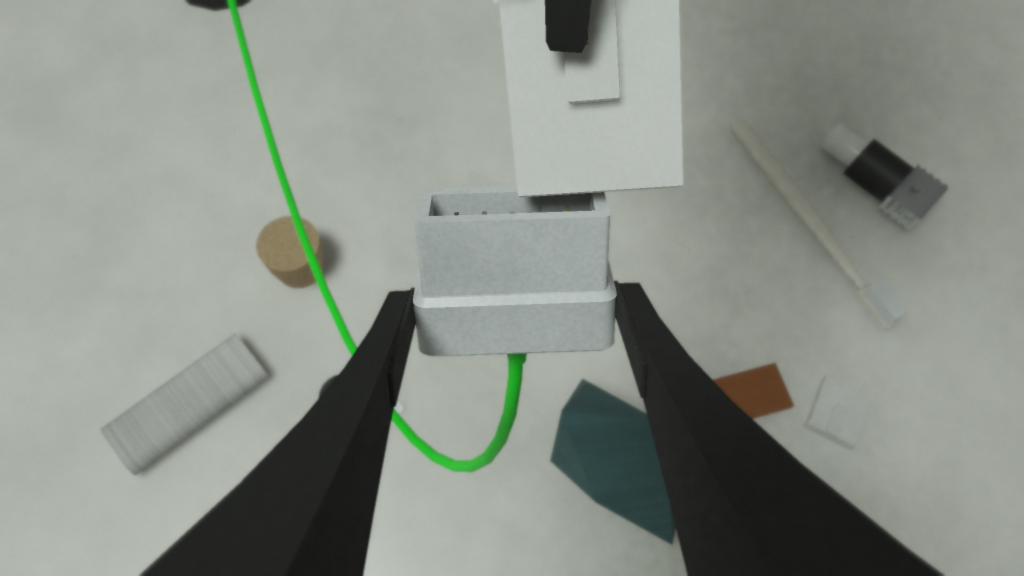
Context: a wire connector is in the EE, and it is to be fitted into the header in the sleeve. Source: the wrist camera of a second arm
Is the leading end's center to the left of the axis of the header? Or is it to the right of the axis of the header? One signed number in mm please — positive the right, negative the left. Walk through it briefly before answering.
Leading end at (599, 187), header at (511, 202)
Gap along the axis ≈ 1.8 mm
Pushed straight in, it lands at (599, 198)
Its miss has a component of 87.8 px to the right
Scale that way ≈ 6.63 px/mm
Offset = 87.8 / 6.63 = 13.2 mm
Final answer: 13.2
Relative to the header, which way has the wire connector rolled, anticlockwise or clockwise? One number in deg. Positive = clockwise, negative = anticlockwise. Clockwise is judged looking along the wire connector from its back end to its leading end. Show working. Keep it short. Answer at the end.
Across its leading end, its midline runs from (520, 192) to (681, 182)
Matched to the header, that would run from (520, 194) to (679, 179)
So it's rolled about 7° clockwise
Final answer: 7
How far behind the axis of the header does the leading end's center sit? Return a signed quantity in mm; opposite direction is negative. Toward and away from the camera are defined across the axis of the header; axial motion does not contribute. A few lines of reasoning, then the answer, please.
Leading end at (599, 187), header at (511, 202)
Gap along the axis ≈ 1.8 mm
Pushed straight in, it lands at (599, 198)
Its miss has a component of 3.9 px away from the viewer
Scale that way ≈ 2.95 px/mm
Offset = 3.9 / 2.95 = 1.3 mm
Final answer: 1.3
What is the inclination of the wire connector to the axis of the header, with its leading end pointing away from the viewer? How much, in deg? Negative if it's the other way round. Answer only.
-12
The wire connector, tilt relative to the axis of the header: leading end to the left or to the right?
Right
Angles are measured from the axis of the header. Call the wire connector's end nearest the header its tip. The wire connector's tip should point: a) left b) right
a
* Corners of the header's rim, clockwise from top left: (432, 194), (590, 189), (595, 210), (428, 216)
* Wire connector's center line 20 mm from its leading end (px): (591, 49)
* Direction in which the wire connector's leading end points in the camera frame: [0.09, 0.94, 0.34]
